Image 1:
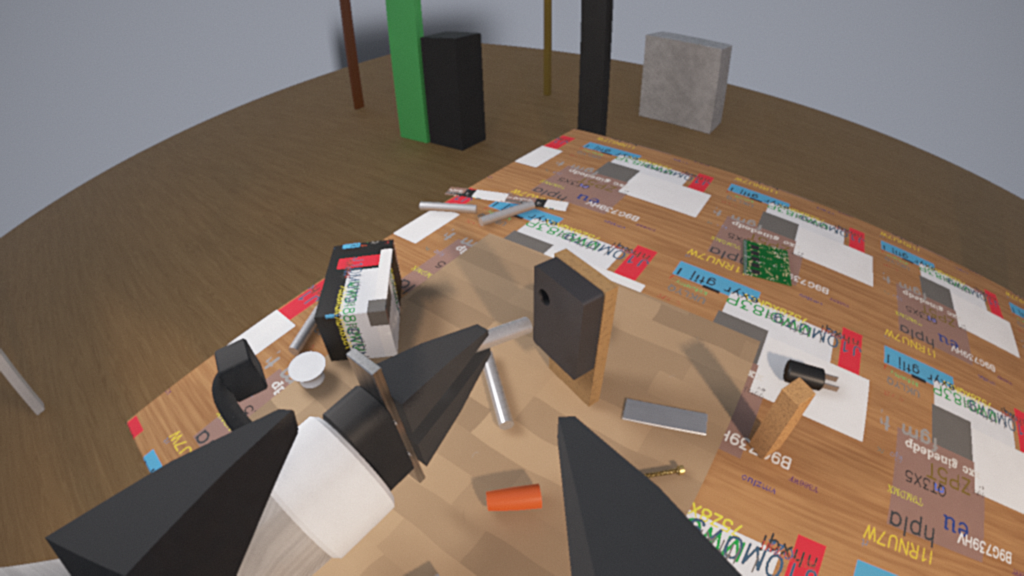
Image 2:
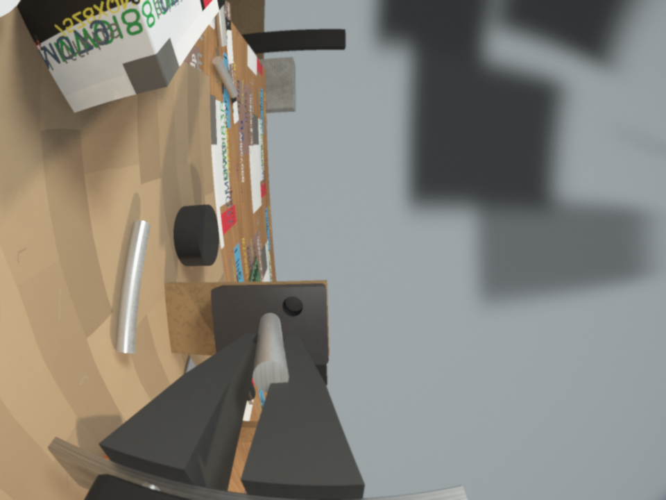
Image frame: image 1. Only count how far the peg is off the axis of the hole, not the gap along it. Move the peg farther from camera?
No

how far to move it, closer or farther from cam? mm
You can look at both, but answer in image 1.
closer, 4.7 mm

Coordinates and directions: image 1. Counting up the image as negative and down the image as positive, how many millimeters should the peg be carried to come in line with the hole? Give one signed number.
-12.1 mm

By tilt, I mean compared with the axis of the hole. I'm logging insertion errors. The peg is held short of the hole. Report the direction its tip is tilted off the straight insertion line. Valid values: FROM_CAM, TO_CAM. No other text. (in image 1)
FROM_CAM

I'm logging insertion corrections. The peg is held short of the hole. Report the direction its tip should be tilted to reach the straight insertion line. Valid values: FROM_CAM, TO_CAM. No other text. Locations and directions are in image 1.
TO_CAM

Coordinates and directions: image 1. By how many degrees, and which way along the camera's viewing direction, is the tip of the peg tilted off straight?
7° away from the camera

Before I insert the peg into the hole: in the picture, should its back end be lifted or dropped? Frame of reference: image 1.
Dropped
